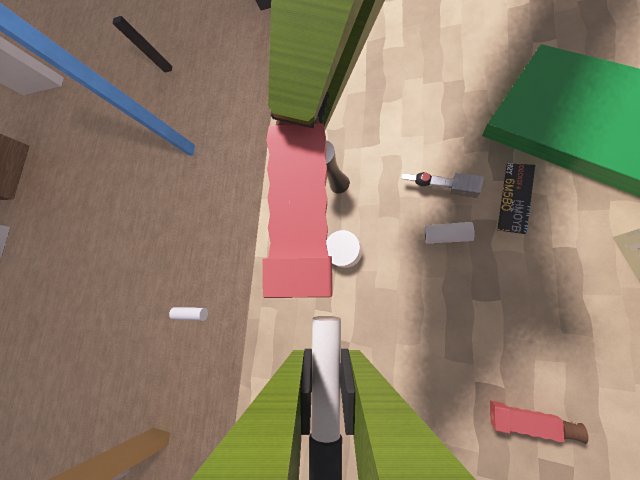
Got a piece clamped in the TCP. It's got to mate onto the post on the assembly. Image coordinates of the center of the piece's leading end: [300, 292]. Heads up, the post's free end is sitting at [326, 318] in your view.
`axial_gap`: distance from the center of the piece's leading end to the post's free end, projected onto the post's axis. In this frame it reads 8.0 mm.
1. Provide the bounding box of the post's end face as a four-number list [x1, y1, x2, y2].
[312, 315, 340, 321]
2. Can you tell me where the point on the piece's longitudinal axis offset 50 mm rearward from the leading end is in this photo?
[298, 140]
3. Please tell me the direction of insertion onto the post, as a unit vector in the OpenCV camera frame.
[-0.01, 1.00, 0.01]
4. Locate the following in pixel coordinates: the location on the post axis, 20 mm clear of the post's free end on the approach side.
[327, 256]
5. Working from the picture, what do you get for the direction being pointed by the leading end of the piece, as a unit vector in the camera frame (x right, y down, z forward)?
[0.02, 1.00, -0.03]
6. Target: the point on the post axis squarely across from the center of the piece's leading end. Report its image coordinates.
[326, 293]
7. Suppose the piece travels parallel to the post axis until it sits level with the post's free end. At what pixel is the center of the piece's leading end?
[300, 317]
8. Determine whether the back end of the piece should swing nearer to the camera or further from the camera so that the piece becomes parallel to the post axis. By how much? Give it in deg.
Nearer, 2.2°
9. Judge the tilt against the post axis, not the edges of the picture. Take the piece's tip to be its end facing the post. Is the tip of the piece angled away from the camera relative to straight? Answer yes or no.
no
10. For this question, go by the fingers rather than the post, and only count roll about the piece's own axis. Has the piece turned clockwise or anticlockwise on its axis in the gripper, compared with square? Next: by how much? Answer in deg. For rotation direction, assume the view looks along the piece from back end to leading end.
0.0°
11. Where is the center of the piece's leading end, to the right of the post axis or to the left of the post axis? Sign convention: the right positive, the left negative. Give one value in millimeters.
-8.5
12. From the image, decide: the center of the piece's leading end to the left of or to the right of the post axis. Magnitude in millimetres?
Left, 8.5 mm
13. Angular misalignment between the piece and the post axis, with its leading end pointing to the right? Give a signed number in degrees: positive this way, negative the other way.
+1.4
